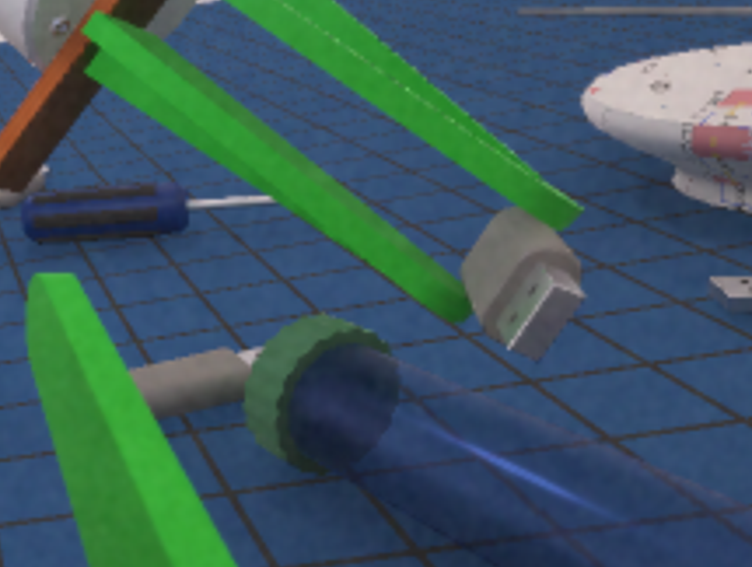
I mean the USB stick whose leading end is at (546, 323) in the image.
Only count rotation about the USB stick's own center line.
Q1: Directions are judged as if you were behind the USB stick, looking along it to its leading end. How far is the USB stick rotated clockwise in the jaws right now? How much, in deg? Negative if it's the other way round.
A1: 12.2
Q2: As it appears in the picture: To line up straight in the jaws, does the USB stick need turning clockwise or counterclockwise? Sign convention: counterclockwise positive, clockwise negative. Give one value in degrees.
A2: -12.2
